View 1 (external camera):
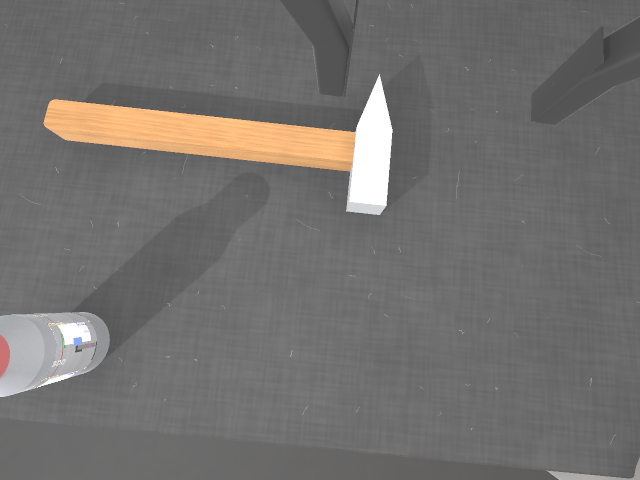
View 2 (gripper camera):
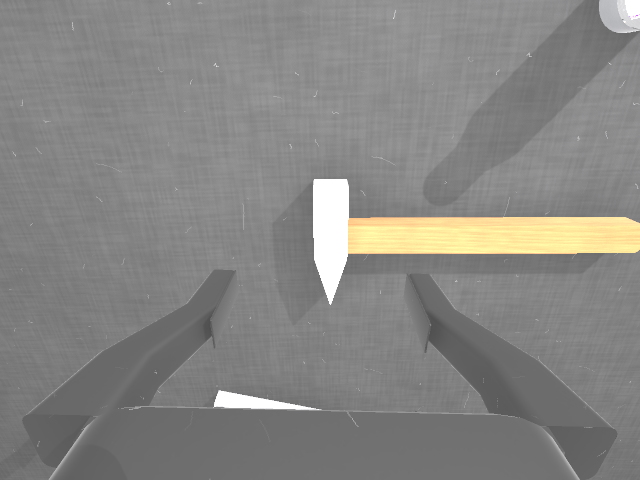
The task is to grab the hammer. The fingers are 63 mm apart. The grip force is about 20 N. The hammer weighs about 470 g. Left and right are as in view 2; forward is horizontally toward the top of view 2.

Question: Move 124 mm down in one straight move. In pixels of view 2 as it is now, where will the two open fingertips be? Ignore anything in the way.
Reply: [278, 191] and [367, 192]

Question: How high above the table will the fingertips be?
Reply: 28 mm

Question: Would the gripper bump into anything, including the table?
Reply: No

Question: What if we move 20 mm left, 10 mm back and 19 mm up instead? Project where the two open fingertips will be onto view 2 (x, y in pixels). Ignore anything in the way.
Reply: [169, 335] and [355, 339]

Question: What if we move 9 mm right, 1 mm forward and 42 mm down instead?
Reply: [275, 236] and [404, 238]
